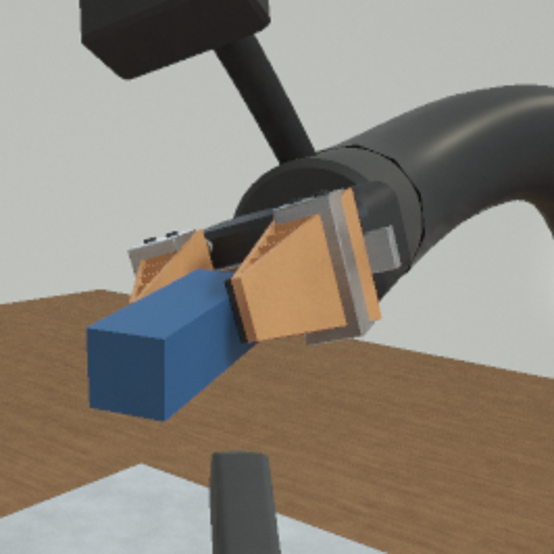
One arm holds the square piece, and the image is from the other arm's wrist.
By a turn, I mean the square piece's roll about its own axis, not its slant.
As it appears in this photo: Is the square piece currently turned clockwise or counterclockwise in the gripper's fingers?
clockwise
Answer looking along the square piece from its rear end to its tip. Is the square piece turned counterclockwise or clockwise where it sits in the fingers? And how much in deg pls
18.2° counterclockwise
